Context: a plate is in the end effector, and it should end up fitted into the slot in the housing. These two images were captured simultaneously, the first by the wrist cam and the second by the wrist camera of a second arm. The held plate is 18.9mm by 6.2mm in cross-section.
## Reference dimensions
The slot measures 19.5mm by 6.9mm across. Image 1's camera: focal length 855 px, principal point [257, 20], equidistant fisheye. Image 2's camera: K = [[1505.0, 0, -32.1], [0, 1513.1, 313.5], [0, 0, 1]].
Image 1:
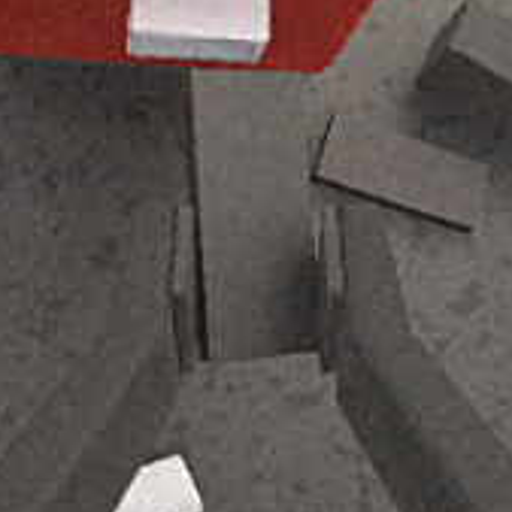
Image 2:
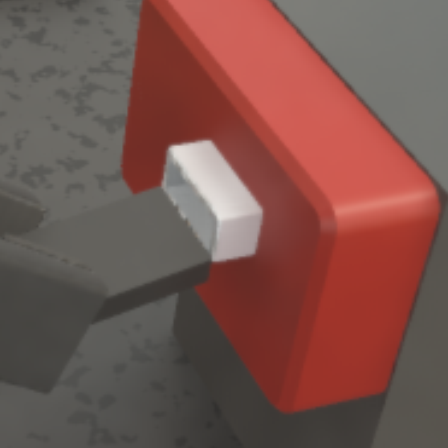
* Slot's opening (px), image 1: [196, 48]
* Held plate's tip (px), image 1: [240, 74]
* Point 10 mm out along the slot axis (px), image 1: [194, 103]
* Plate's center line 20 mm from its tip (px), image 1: [249, 193]
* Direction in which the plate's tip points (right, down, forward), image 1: [-0.08, -0.95, 0.32]
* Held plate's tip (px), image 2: [184, 232]
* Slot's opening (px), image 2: [189, 203]
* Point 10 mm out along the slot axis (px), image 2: [138, 212]
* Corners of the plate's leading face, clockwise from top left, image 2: [161, 185], [212, 259], [208, 281], [158, 208]
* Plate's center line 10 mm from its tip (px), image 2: [135, 250]
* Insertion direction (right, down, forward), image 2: [0.95, -0.18, 0.25]
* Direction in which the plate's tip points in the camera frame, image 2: [0.91, -0.33, 0.24]
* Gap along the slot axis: 4 mm
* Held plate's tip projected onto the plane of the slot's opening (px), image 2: [206, 228]
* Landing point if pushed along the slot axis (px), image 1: [240, 51]
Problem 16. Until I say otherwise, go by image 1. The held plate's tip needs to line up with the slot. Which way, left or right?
Left
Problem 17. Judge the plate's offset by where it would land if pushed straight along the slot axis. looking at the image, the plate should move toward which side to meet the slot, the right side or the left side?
the left side
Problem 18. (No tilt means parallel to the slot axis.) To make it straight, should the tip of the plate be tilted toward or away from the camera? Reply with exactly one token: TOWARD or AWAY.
AWAY
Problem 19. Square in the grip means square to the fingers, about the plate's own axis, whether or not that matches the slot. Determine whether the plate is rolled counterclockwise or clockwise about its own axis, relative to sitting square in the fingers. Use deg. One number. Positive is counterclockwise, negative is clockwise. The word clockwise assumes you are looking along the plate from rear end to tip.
-20
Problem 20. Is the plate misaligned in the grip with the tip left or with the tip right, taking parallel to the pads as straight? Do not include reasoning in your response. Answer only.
Left
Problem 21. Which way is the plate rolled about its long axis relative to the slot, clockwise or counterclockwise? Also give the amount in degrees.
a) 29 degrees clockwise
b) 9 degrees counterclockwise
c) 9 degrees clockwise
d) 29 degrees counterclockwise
c
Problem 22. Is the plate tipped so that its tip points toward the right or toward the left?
Its tip points toward the left.
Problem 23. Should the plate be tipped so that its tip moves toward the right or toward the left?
Its tip should move toward the right.
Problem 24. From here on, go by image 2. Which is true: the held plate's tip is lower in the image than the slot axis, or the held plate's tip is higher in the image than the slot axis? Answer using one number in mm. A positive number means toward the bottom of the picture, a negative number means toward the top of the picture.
5
